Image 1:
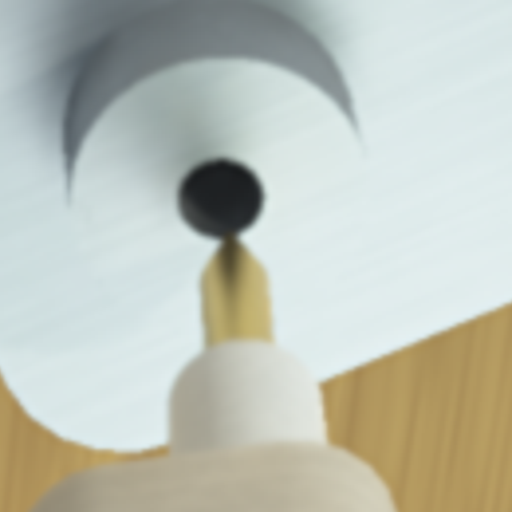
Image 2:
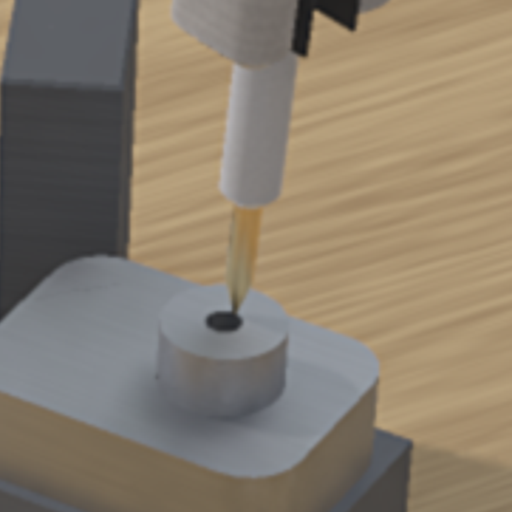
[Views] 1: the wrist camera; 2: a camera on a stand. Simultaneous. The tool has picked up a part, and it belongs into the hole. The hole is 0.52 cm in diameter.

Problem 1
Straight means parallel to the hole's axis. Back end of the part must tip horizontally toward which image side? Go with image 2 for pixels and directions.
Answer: Left
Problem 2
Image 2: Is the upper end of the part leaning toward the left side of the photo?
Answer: No
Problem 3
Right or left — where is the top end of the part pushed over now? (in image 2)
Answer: It is pushed over to the right.
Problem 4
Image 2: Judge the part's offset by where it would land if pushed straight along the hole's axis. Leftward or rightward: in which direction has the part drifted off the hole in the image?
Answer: Rightward
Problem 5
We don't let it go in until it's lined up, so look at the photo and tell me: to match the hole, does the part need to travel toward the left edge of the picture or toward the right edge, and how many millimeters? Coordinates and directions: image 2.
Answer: Toward the left edge, 1.4 mm
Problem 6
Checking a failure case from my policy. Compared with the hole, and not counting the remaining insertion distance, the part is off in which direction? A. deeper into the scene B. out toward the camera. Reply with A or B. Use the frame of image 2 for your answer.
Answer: A
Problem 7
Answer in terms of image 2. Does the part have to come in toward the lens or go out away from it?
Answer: in
